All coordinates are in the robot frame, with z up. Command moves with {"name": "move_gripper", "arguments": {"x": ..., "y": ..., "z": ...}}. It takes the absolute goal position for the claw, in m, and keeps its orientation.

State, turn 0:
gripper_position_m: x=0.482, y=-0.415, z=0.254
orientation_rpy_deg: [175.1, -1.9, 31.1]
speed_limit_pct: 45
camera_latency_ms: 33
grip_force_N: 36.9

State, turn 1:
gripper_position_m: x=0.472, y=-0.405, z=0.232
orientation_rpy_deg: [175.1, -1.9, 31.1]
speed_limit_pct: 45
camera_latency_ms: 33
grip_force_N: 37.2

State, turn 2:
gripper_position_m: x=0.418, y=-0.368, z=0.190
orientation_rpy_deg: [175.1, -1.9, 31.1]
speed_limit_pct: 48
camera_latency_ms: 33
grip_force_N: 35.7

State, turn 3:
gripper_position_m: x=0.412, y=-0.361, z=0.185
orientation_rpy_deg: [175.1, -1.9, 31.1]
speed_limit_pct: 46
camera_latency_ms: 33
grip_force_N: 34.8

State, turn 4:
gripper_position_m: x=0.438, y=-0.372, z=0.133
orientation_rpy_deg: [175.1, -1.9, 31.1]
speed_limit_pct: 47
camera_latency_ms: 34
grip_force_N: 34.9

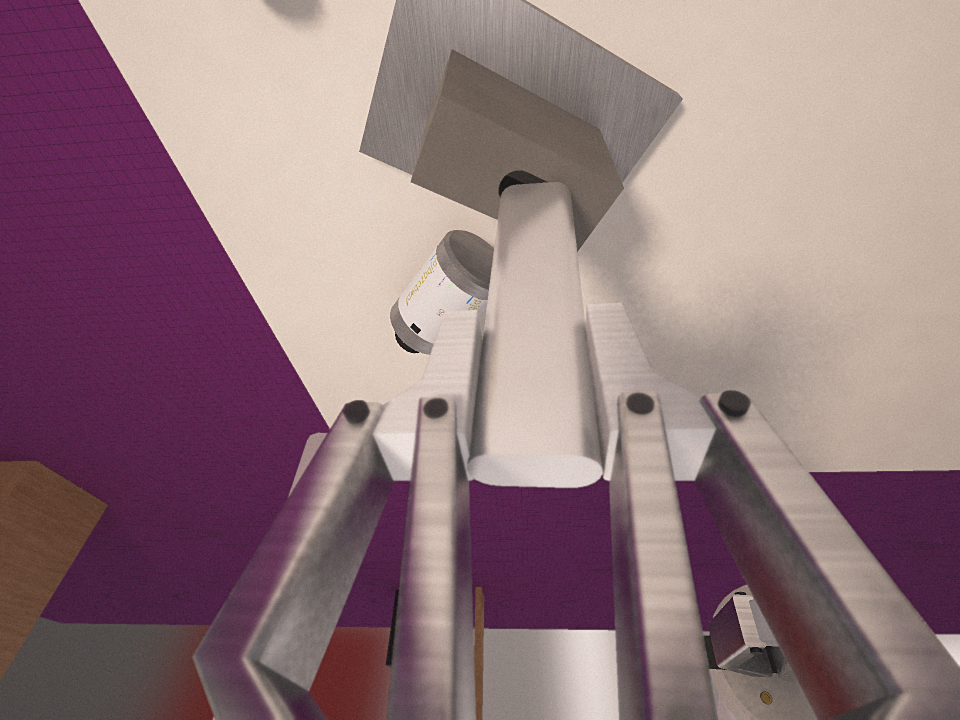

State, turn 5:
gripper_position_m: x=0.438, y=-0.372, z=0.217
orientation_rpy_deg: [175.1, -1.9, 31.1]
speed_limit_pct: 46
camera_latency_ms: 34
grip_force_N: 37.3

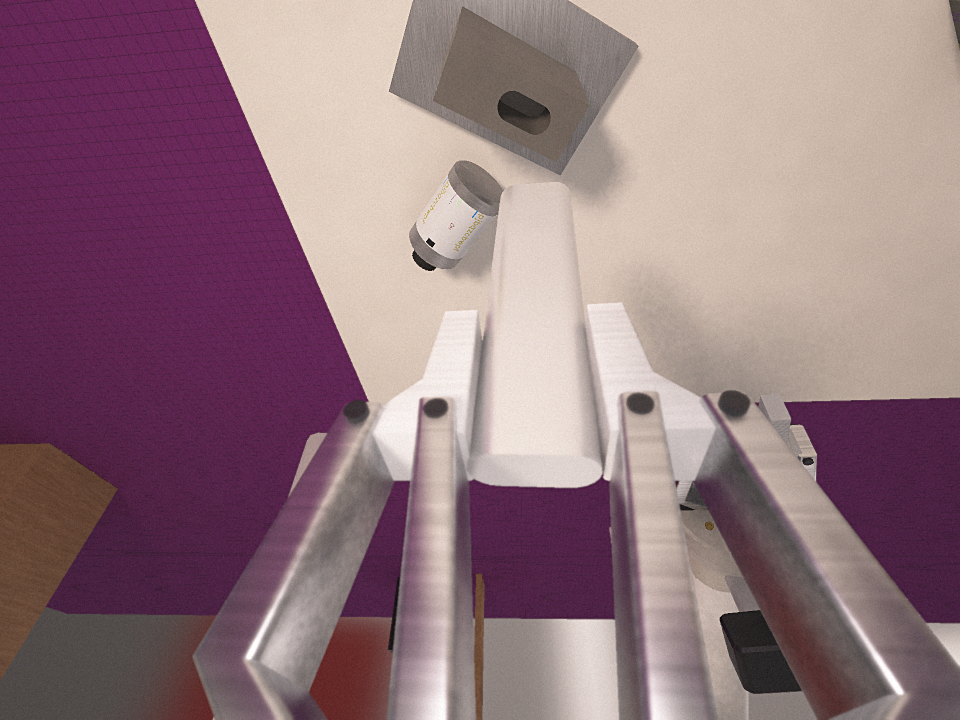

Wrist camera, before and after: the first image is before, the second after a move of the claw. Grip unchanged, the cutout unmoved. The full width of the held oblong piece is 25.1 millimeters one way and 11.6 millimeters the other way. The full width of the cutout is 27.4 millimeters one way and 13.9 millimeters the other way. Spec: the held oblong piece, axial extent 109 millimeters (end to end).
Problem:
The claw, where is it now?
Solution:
x=0.438, y=-0.372, z=0.217
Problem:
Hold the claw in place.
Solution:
{"name": "move_gripper", "arguments": {"x": 0.438, "y": -0.372, "z": 0.217}}
